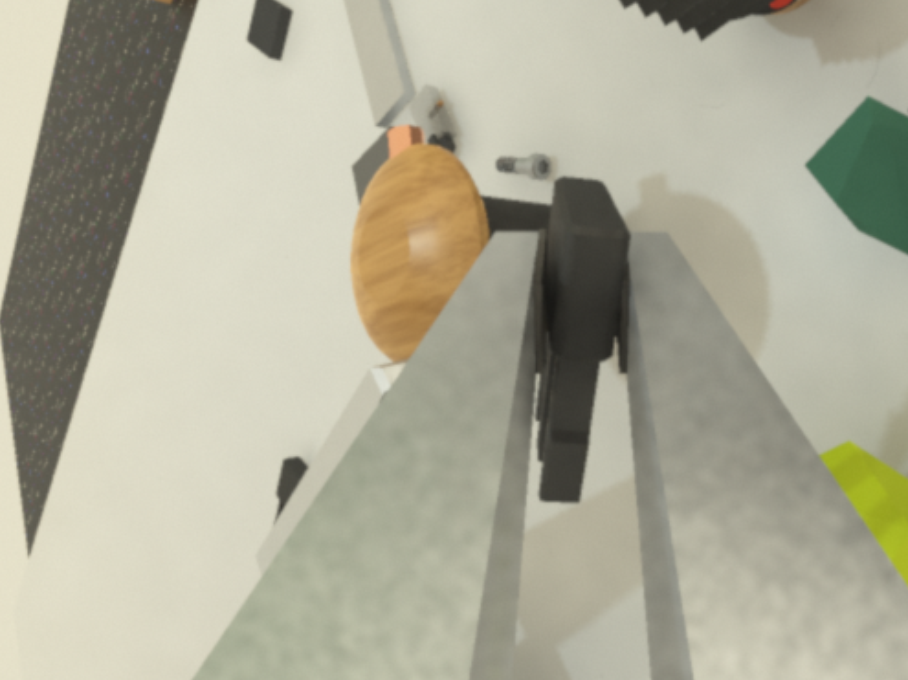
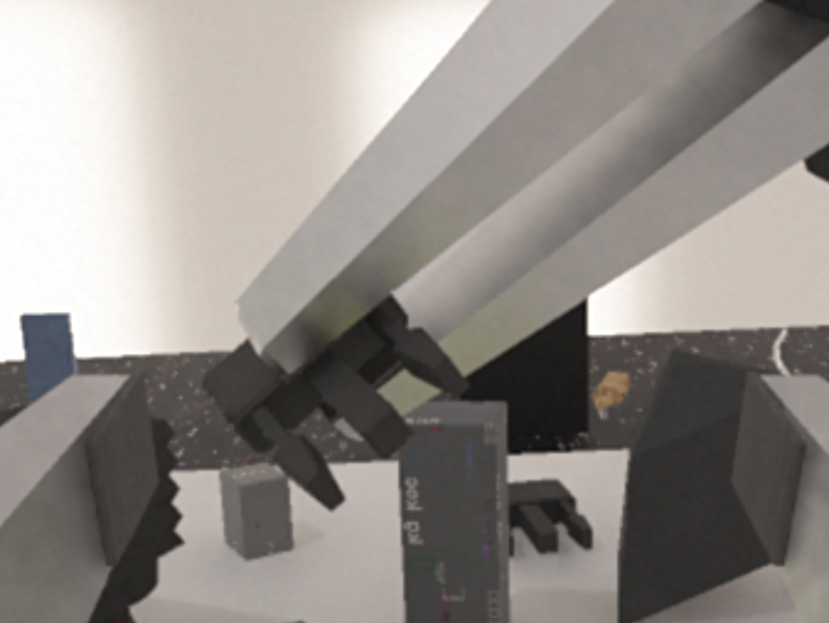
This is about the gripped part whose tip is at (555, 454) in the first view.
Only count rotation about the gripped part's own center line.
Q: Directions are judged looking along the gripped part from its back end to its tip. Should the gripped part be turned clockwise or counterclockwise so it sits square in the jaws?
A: Clockwise

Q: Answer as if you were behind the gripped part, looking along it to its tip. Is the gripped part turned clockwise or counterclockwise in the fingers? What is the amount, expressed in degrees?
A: Counterclockwise, 4.8°

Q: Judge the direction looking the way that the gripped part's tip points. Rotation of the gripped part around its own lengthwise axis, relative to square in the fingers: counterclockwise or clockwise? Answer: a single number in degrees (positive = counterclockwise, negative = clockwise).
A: 4.8

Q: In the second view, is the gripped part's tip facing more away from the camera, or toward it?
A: Toward
